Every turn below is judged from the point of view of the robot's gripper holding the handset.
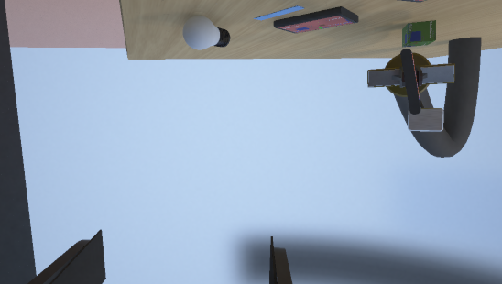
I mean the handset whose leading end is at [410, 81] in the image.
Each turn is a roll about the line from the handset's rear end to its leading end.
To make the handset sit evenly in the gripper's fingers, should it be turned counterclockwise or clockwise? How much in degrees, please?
Counterclockwise, 8°
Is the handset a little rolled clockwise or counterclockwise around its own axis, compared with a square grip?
Clockwise
